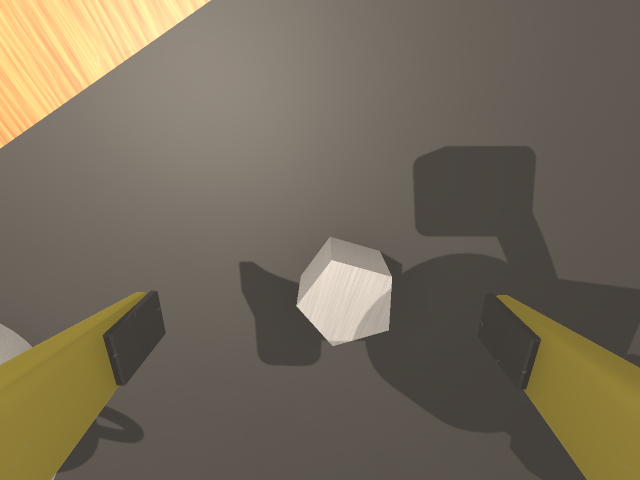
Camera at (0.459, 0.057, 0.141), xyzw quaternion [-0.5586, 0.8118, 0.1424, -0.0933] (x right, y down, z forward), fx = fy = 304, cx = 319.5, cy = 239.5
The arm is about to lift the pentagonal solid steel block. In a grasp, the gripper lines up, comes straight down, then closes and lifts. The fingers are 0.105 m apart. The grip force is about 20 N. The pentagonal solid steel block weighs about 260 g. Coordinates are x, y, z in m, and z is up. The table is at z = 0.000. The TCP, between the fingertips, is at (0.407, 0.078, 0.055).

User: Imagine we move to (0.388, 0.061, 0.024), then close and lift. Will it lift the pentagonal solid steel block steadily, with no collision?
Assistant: Yes.

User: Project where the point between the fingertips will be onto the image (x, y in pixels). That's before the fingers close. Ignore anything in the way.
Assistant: (372, 296)

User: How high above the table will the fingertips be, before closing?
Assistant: 0.024 m

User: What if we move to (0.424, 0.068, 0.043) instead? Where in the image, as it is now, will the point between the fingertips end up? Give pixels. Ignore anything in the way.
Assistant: (329, 244)

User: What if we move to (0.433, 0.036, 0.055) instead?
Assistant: (424, 195)
